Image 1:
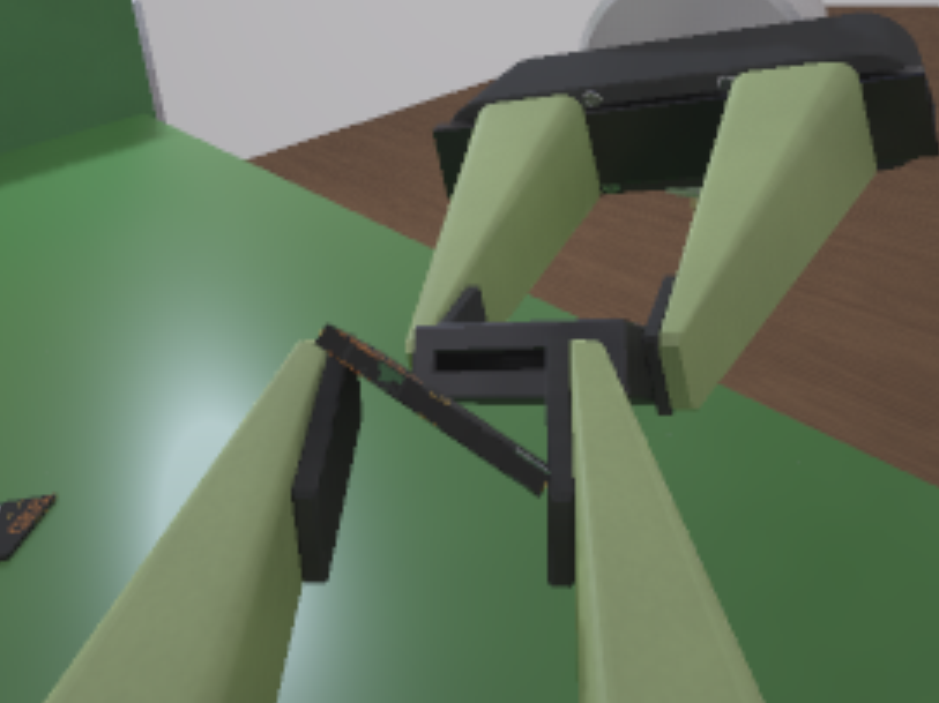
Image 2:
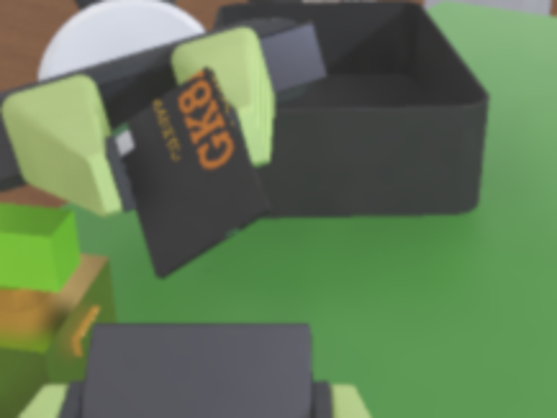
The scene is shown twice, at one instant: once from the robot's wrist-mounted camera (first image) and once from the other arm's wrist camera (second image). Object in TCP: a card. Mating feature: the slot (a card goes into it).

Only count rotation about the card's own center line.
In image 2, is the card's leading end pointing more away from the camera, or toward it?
Toward

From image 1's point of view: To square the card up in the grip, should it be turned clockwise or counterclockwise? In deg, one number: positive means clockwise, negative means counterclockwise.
-30
